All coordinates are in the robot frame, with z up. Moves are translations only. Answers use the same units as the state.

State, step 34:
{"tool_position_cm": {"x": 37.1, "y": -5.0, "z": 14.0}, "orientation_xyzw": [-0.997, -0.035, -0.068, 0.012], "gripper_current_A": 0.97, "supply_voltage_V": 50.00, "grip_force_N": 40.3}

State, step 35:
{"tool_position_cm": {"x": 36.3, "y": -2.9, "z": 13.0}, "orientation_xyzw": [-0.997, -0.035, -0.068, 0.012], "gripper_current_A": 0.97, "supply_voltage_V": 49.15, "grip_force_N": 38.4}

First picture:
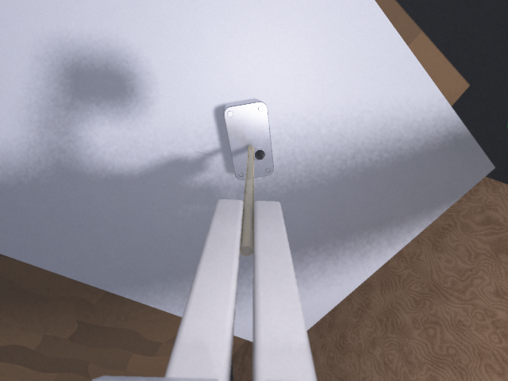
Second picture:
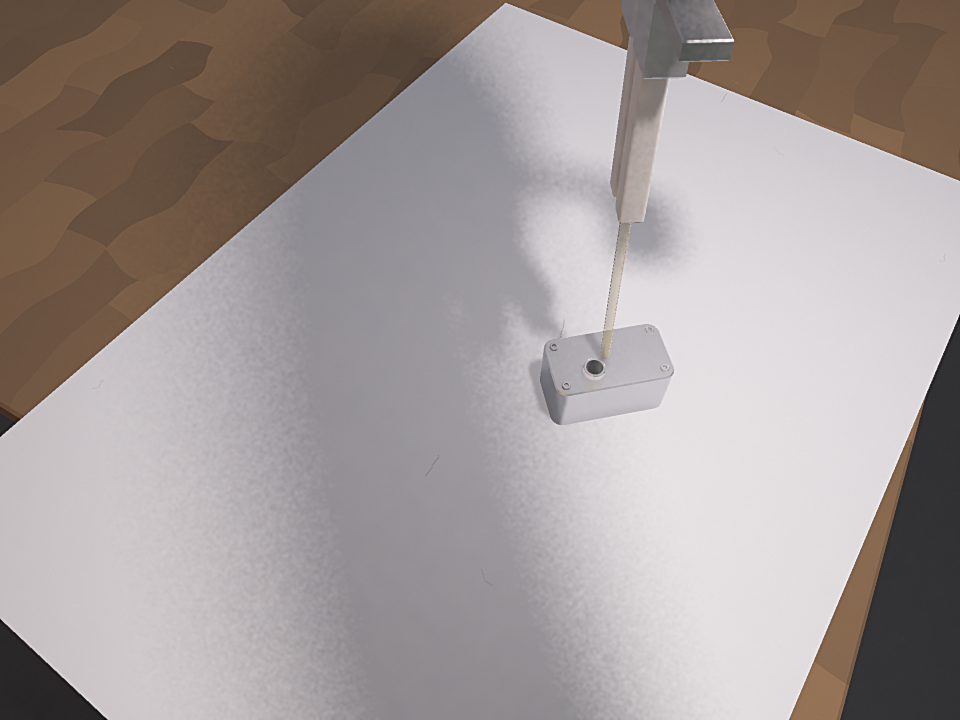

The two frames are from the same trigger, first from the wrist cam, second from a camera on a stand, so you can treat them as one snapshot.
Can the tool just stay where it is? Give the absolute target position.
{"x": 36.3, "y": -2.9, "z": 13.0}
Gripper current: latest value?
0.97 A
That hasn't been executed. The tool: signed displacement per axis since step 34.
{"x": -0.8, "y": 2.1, "z": -1.0}
